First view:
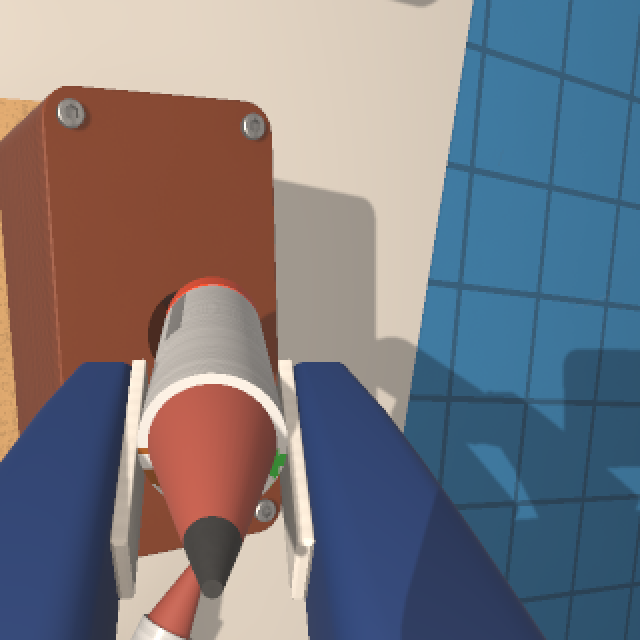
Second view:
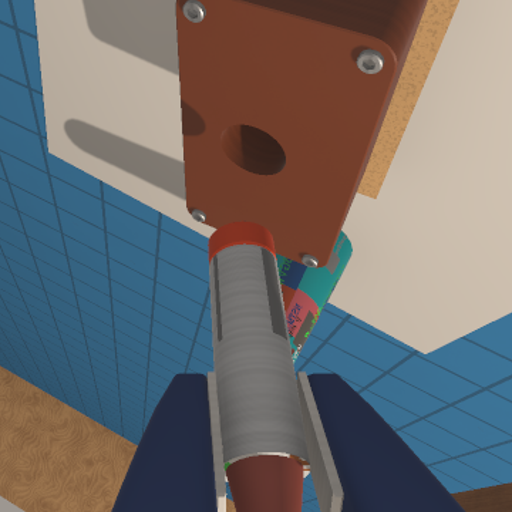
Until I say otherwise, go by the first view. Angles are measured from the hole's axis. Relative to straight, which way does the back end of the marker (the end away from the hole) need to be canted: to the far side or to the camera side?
Far side
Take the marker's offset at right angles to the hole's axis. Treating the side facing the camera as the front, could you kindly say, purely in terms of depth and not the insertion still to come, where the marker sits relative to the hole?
In front of it
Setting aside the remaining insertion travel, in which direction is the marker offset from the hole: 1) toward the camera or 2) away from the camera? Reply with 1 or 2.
1
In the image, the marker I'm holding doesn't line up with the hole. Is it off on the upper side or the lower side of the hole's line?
upper
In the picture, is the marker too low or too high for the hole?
It's too high in the picture.
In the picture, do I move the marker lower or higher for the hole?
Move it lower in the picture.
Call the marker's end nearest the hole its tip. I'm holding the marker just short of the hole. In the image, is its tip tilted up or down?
Up
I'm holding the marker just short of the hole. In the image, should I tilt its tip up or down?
Down
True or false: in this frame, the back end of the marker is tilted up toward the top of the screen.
False
